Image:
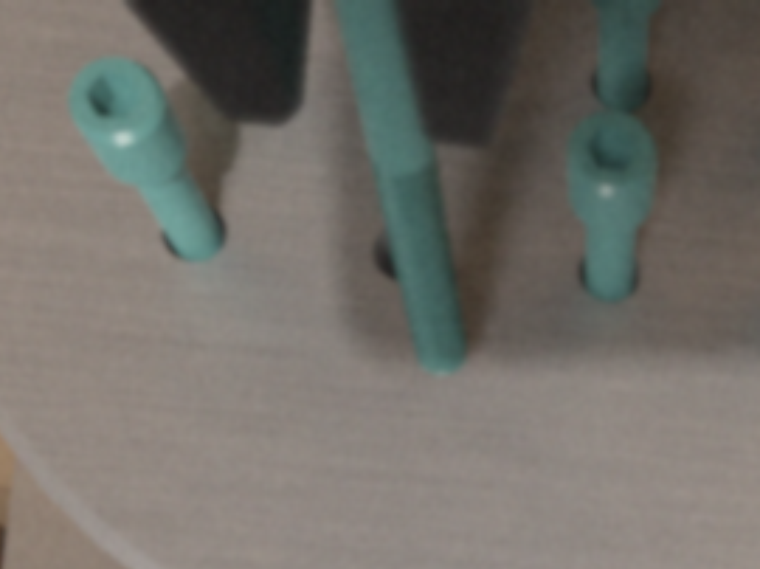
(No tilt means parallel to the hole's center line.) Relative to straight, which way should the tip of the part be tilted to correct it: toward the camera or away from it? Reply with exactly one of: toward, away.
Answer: away
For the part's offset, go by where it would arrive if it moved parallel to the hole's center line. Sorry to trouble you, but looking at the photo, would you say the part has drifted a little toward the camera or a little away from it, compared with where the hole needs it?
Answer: toward
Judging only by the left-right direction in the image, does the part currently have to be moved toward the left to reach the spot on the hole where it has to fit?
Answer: Yes
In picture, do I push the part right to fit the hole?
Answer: No
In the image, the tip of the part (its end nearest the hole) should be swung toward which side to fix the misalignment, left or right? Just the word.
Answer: right
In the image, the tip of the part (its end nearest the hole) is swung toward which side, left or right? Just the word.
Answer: left
